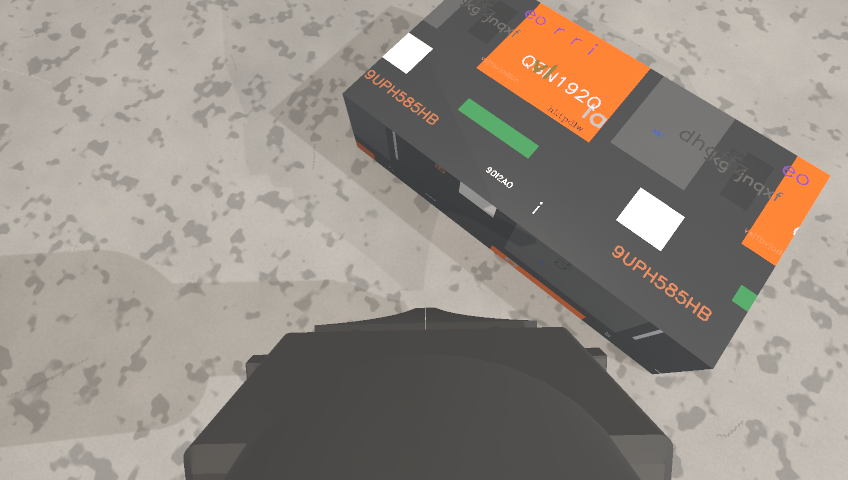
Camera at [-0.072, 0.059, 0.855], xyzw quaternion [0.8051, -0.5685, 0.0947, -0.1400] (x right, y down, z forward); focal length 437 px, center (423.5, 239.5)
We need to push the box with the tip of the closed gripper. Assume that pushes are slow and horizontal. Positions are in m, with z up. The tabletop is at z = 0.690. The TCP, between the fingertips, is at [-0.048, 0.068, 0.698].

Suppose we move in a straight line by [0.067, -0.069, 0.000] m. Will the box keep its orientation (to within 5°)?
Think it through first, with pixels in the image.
The push goes from [425, 315] to [651, 212].
In the image, it goes mostly right.
The center of mass is at [561, 159]. Projected to the push's height, it's at [554, 171].
The push's line passes below the center of mass.
Pushing right, below the center of mass, turns it counterclockwise.
Answer: No
